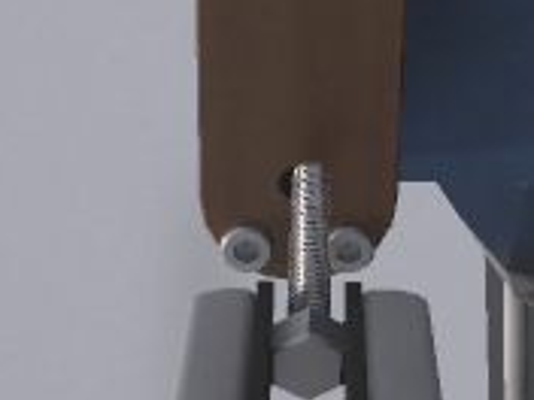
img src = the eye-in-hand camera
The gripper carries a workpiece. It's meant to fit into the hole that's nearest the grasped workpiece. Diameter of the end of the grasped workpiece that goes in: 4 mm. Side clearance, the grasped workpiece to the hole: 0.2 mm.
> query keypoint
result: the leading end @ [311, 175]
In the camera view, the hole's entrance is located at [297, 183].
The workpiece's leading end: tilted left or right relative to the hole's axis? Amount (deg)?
0°
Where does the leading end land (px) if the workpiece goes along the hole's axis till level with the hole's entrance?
[311, 163]
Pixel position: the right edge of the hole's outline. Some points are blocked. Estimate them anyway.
[316, 183]
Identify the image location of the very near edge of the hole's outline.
[297, 166]
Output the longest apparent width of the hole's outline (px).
39 px
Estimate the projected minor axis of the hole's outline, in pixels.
34 px
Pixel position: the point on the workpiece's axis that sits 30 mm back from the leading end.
[307, 365]
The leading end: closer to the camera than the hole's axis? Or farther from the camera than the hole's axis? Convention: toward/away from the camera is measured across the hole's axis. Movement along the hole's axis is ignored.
closer
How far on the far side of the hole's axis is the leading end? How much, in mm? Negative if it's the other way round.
-2.6
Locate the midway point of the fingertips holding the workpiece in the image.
[308, 311]
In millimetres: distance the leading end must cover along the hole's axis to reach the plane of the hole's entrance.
2.6 mm
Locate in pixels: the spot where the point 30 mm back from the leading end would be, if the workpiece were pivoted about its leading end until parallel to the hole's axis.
[307, 365]
